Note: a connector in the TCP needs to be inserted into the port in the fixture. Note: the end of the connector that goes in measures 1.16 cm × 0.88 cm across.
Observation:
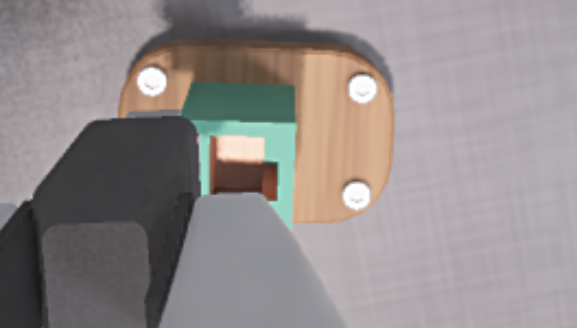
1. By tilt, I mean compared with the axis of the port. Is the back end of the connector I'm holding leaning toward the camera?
Yes.
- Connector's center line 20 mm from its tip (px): [137, 197]

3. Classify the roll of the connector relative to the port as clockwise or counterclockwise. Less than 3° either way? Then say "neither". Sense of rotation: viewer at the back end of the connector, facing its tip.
Counterclockwise

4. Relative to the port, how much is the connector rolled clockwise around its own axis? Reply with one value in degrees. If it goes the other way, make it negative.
-5

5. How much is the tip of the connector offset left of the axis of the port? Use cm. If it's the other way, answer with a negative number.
1.1
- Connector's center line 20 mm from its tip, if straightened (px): [138, 205]

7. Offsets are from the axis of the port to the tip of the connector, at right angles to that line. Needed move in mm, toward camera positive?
-4 mm

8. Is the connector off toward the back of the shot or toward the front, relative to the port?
Toward the front
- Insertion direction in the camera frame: [-0.01, -0.22, 0.98]
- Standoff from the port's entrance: 0.8 cm
